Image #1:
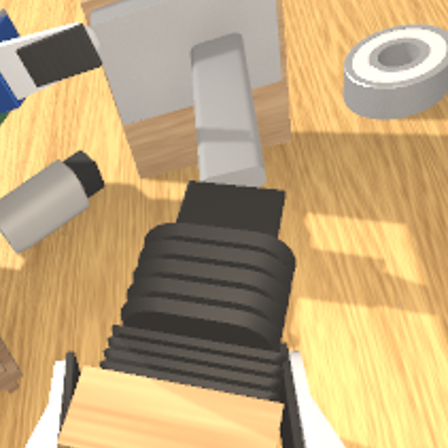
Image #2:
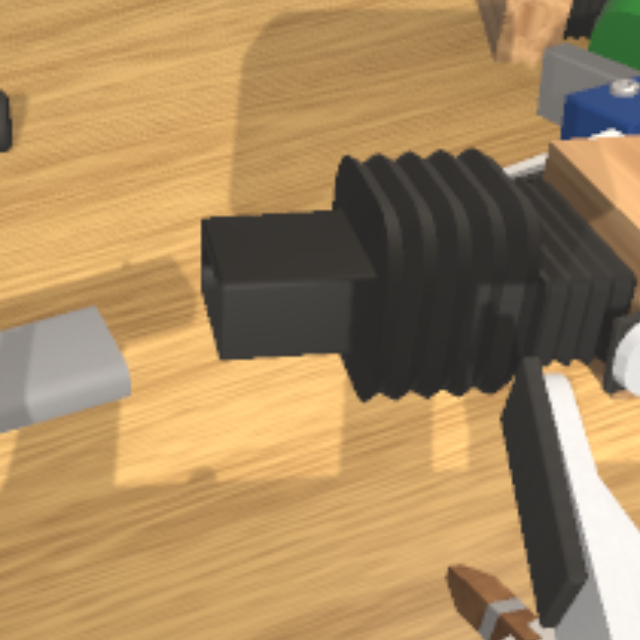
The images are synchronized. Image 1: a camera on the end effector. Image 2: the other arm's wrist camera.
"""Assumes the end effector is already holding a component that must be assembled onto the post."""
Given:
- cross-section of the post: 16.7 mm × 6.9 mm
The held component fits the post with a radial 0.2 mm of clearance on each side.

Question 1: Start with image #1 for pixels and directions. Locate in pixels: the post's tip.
(232, 182)

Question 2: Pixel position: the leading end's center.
(234, 204)

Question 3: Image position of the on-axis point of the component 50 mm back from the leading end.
(187, 390)

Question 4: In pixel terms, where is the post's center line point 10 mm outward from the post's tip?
(236, 209)

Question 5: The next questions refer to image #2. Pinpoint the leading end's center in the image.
(210, 287)

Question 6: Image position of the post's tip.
(111, 350)

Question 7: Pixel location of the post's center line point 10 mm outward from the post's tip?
(174, 332)

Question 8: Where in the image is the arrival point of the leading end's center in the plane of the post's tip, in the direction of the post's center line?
(108, 315)

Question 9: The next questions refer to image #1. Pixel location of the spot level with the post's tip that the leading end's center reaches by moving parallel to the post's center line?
(229, 161)

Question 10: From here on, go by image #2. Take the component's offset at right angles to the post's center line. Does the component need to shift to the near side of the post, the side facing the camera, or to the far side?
far

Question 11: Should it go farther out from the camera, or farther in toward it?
Farther out from the camera, 4.5 mm.

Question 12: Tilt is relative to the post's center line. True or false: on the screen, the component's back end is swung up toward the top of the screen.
False

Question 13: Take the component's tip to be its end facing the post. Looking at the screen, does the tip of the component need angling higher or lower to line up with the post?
Lower

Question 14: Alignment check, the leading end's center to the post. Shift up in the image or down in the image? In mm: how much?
down, 5.0 mm

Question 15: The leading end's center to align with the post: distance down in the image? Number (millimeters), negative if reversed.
5.0

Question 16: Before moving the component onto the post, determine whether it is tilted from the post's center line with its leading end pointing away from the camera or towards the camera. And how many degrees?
away, 11°

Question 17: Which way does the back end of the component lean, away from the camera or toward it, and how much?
Toward the camera, 11 degrees.

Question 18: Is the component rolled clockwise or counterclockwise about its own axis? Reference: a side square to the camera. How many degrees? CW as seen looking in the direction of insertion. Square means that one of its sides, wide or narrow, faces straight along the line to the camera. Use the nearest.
counterclockwise, 29°

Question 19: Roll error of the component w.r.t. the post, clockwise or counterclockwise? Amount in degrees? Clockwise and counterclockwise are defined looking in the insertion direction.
clockwise, 11°

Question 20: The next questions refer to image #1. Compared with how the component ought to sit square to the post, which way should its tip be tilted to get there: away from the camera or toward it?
Away from the camera

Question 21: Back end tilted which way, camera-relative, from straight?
Away from the camera.
